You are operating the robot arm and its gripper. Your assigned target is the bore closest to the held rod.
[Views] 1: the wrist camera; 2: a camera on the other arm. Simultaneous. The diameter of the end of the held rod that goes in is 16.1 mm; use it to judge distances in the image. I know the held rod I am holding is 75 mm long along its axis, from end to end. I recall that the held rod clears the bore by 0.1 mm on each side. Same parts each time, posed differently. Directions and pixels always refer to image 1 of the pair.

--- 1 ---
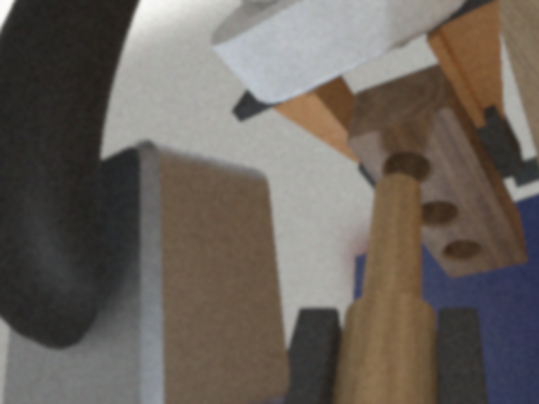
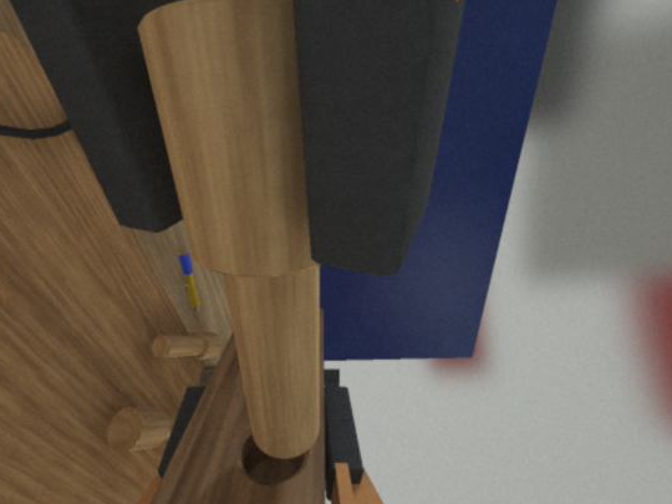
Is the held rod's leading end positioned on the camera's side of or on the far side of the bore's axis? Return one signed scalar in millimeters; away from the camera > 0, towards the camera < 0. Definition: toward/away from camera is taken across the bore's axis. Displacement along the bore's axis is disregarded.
1.7
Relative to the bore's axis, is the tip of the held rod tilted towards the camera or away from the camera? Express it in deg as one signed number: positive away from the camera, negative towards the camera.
6
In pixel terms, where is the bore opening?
(407, 169)

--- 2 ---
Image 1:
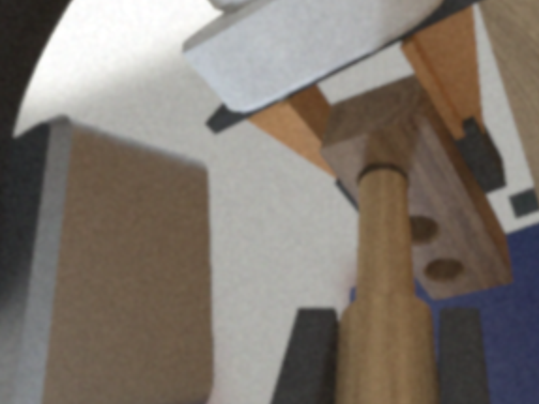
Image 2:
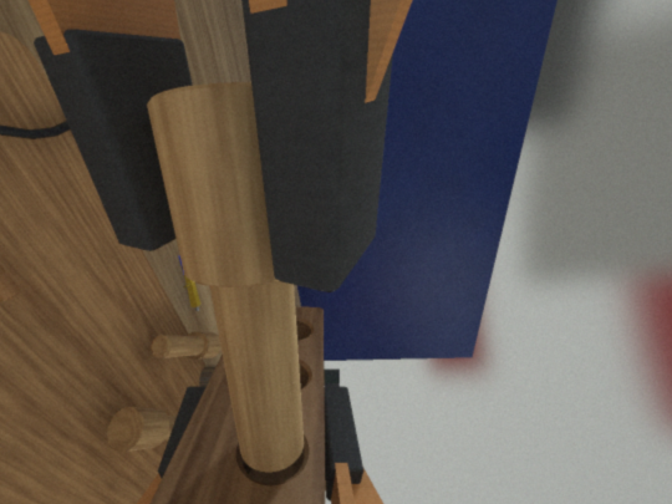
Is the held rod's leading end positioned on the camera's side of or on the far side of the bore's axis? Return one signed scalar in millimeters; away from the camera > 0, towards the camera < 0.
0.0
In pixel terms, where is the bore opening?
(383, 181)
